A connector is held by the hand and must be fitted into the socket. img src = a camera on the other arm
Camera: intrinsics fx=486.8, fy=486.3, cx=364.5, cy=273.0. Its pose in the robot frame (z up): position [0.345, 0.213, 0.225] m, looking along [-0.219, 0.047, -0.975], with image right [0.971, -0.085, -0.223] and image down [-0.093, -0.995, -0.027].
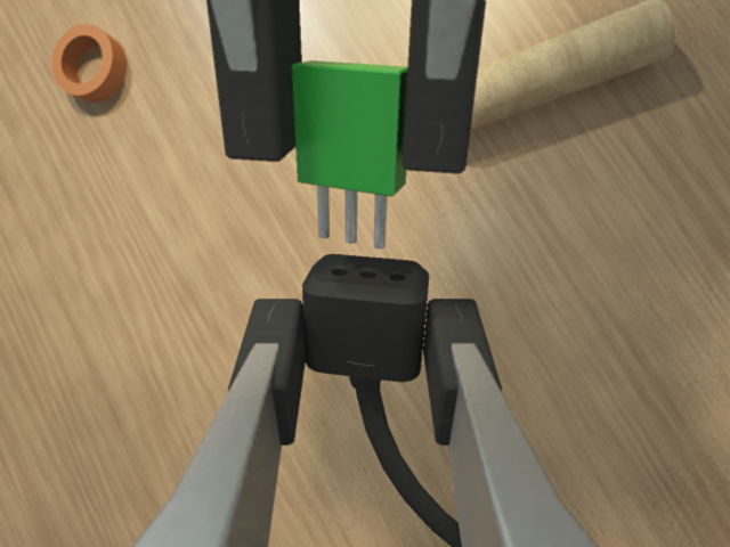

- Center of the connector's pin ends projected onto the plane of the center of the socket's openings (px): [350, 271]
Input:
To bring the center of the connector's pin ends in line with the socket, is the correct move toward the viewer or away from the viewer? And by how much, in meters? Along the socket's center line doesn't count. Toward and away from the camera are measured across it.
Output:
Toward, 0.0007 m
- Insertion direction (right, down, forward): [-0.02, 0.89, 0.46]
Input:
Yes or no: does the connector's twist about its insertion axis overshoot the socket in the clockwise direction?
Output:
Yes
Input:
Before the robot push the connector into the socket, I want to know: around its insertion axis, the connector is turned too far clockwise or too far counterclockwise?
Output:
Too far clockwise
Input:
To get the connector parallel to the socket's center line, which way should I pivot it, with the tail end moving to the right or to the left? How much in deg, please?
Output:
Right, 0.1°
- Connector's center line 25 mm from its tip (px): [352, 85]
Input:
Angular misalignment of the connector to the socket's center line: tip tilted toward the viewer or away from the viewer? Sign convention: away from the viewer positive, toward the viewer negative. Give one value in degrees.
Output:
1.9
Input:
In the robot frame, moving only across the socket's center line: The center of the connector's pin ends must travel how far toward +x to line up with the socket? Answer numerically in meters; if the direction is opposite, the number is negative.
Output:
0.0031
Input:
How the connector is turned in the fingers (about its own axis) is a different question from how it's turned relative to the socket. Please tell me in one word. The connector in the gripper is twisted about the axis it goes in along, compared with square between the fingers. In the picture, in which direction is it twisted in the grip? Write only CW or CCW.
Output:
CW
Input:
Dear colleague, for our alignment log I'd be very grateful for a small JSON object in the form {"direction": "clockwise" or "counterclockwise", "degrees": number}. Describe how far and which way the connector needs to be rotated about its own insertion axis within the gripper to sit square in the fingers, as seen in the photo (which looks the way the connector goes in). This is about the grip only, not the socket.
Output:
{"direction": "counterclockwise", "degrees": 12.3}
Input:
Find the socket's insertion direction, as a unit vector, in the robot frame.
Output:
[-0.20, -0.86, -0.47]
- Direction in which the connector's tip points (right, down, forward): [-0.02, 0.87, 0.49]
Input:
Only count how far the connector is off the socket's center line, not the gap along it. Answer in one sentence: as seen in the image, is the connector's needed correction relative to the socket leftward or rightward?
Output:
Its needed correction is rightward.
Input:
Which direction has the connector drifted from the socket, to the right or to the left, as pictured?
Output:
It has drifted to the left.
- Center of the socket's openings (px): [368, 273]
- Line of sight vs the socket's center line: 62.6°
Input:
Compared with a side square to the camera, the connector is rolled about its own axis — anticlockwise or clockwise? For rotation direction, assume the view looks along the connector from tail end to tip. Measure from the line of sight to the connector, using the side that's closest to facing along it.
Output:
Clockwise
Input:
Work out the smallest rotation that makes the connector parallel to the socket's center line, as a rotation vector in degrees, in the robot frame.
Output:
[-2, 0, 0]
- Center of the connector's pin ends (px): [351, 241]
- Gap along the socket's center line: 0.0058 m
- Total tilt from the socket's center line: 1.9°
